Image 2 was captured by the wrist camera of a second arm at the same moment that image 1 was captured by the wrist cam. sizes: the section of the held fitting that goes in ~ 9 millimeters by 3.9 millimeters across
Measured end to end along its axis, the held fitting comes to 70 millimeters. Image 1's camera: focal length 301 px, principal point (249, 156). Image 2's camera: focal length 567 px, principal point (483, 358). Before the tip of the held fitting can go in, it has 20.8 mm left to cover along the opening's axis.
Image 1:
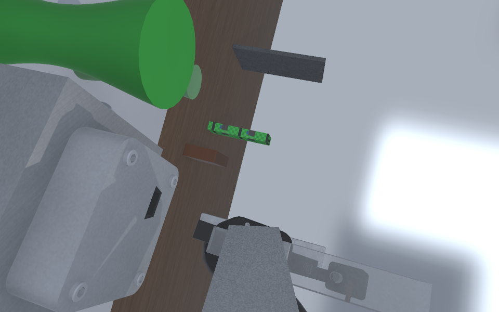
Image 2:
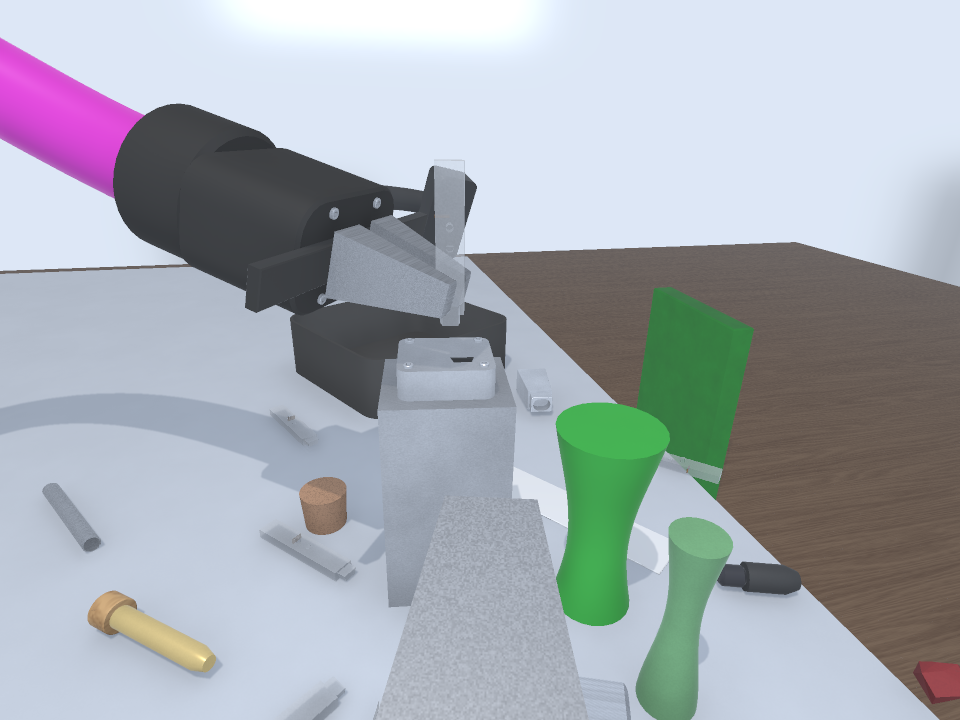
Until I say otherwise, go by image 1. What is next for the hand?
Shift the held fitting 6 mm up in the image and 8 mm towards the camera. Then push it straight in.
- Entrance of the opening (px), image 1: (154, 203)
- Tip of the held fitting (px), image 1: (211, 239)
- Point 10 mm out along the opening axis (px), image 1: (180, 211)
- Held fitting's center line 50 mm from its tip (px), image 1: (358, 283)
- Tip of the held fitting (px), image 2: (450, 324)
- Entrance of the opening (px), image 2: (462, 359)
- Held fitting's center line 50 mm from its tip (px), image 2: (449, 210)
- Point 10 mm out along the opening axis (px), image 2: (462, 340)
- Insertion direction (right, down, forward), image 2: [-0.02, 0.92, 0.39]
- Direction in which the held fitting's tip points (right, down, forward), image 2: [-0.02, 0.92, 0.40]
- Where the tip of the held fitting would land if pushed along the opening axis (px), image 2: (450, 366)
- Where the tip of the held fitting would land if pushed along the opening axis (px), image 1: (157, 223)
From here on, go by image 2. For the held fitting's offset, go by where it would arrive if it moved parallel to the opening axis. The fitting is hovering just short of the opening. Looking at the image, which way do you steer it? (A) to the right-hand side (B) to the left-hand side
A
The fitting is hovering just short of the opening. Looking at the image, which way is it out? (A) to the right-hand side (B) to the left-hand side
B
